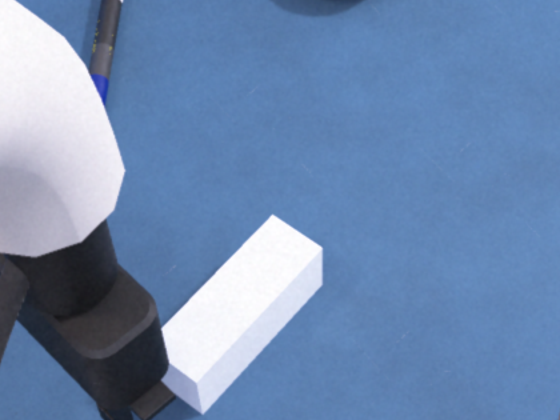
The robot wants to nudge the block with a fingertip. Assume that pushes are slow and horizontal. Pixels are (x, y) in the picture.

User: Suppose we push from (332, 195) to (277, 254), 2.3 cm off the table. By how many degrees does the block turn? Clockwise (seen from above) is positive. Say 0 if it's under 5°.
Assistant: 0
